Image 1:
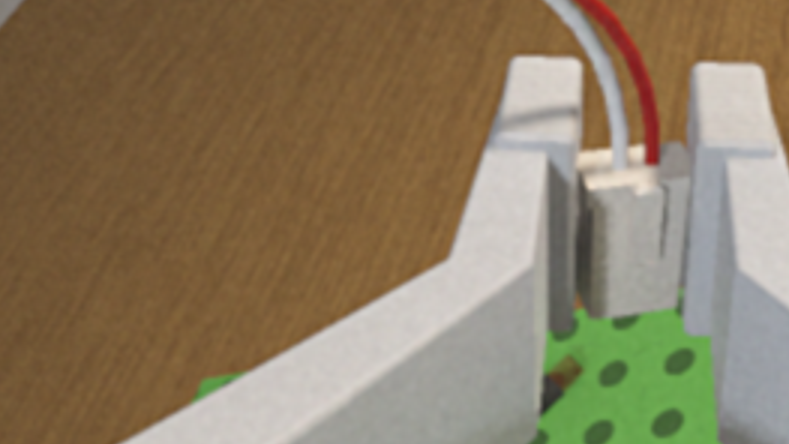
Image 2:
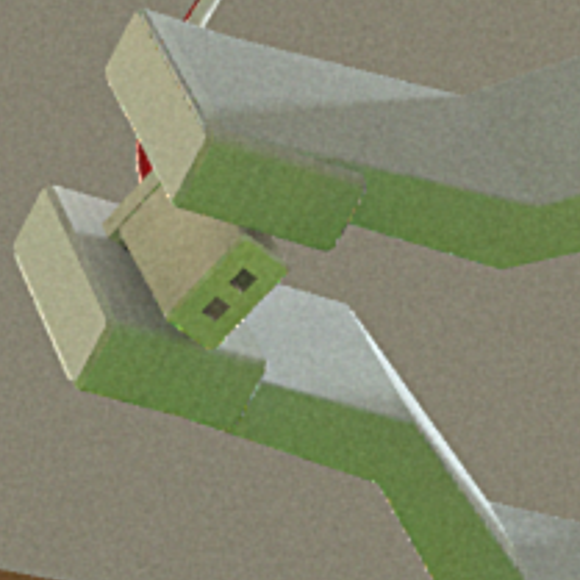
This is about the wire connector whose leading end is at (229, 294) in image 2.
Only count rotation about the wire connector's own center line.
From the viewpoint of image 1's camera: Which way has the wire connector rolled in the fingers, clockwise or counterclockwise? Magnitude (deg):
18° counterclockwise

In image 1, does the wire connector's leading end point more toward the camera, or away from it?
away

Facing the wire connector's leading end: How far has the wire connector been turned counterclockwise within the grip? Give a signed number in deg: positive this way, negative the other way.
-18
